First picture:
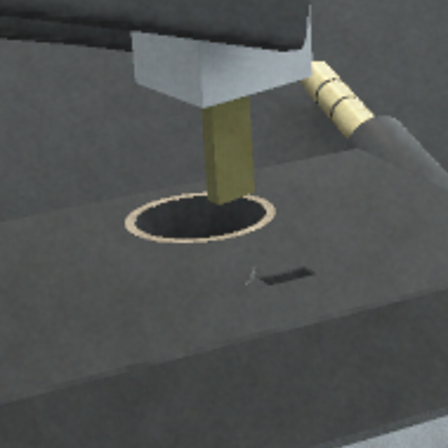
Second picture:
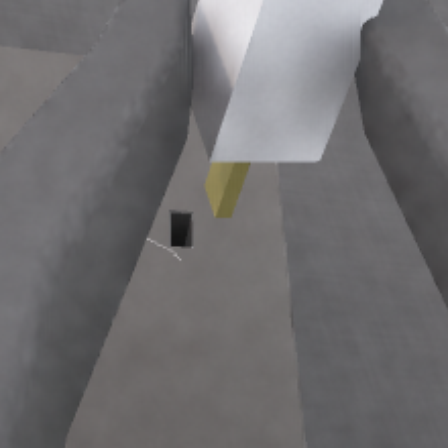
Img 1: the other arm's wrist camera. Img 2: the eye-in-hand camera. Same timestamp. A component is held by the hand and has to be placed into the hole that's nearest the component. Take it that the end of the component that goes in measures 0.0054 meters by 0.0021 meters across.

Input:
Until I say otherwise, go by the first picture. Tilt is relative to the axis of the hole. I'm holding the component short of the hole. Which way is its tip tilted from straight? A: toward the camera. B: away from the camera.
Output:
B
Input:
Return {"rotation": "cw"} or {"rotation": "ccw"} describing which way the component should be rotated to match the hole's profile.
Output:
{"rotation": "cw"}
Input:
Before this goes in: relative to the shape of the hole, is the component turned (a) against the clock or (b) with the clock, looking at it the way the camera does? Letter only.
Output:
a
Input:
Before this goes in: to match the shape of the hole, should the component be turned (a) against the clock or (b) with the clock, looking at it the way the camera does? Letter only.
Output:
b
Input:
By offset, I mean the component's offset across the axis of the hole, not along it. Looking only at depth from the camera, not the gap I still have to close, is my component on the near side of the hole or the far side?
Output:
It's on the near side.
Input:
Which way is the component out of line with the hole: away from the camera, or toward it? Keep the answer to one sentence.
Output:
It is out of line toward the camera.
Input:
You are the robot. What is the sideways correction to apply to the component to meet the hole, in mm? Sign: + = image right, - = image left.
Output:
+6.1 mm
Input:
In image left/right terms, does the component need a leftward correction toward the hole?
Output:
No
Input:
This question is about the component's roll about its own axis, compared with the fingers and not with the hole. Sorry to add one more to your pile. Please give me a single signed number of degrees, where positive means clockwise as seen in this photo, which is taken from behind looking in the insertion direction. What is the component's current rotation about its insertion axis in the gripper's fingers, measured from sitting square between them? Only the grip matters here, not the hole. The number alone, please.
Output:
-15.3
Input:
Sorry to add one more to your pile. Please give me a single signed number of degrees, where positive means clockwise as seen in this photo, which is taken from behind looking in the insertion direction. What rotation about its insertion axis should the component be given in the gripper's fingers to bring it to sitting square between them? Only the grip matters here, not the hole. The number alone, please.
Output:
15.3
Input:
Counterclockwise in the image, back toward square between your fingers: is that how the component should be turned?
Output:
No
